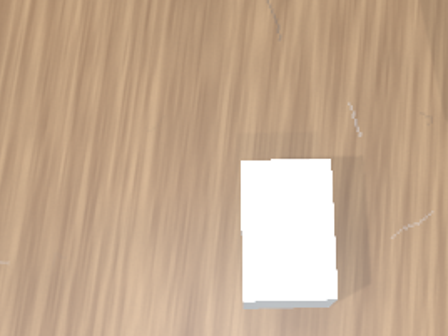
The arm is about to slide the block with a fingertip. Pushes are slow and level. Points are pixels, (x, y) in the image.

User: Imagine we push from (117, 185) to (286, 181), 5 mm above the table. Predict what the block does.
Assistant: It slides, and turns clockwise by about 45° (seen from above).

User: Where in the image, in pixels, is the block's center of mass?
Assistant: (285, 236)
